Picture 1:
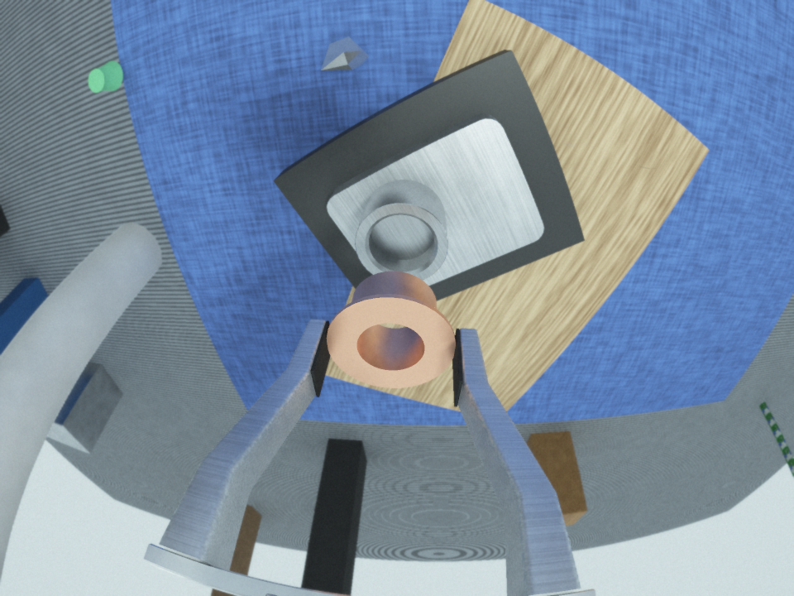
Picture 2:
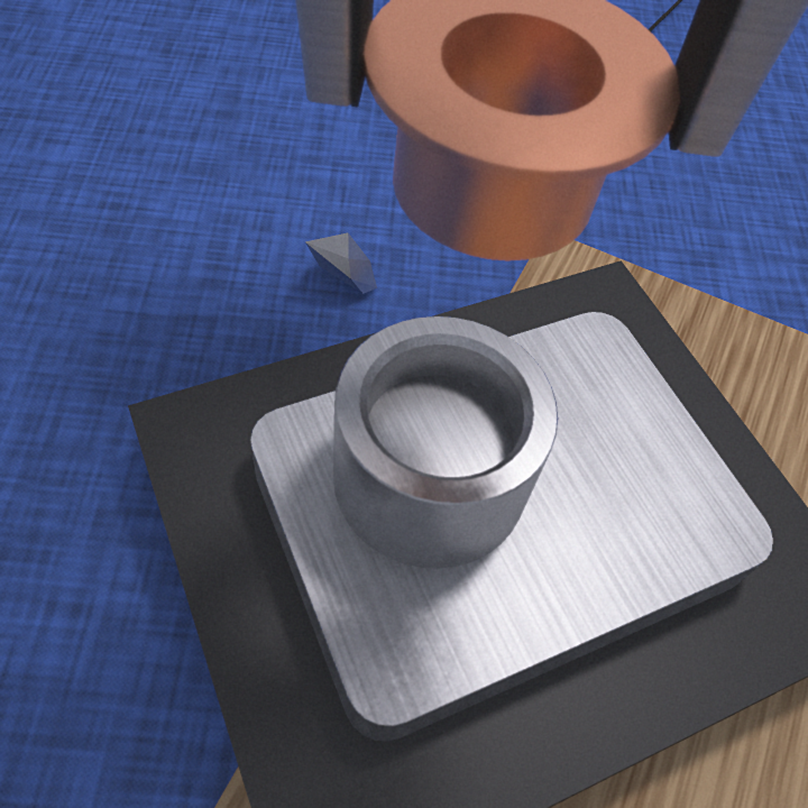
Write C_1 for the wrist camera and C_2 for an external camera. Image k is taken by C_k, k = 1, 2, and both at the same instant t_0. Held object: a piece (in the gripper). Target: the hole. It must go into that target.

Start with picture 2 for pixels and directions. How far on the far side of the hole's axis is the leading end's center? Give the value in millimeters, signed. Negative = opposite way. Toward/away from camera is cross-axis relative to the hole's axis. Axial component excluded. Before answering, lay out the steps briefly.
Picture 2: leading end at (493, 185), hole at (447, 402)
Picture 1: leading end at (394, 306), hole at (401, 246)
Let g be the gap along the axis, d the offset away from picture 2's camera, and s the offset to the right in picture 2
s ≈ -0.6 mm
In picture 2 it looks 41.2 mm out along the axis: 0.56 g + 0.83 d = 41.2
In picture 1 it looks 26.4 mm out along the axis: 0.51 g - 0.86 d + 0.02 s = 26.4
Solving: g = 63.4 mm, d = 6.9 mm
So: 6.9
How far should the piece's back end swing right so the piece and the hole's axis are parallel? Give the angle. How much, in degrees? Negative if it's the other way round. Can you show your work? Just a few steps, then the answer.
Leading end at (493, 185)
20 mm back along its center line: (516, 92)
If it were straight, that would be at (514, 91)
The difference has a component of 1.7 px right
At about 6.09 px/mm, that's 1.7 / 6.09 = 0.3 mm
Its back end leans asin(0.3 / 20) = 1° that way, so its leading end points left
So: -1
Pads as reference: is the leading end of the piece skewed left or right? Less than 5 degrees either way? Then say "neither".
neither
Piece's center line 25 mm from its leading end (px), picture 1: (390, 347)
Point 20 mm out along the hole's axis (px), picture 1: (399, 264)
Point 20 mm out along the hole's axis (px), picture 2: (458, 354)
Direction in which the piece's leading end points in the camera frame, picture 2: [-0.09, 0.54, 0.84]
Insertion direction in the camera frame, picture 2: [-0.08, 0.55, 0.83]
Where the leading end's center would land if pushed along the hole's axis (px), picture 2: (449, 381)
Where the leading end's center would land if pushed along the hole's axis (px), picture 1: (401, 236)
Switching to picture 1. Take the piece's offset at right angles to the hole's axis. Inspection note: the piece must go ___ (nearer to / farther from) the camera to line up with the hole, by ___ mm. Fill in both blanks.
Farther from, 6.6 mm
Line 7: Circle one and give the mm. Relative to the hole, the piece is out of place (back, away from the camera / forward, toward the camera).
Forward, toward the camera, 6.6 mm
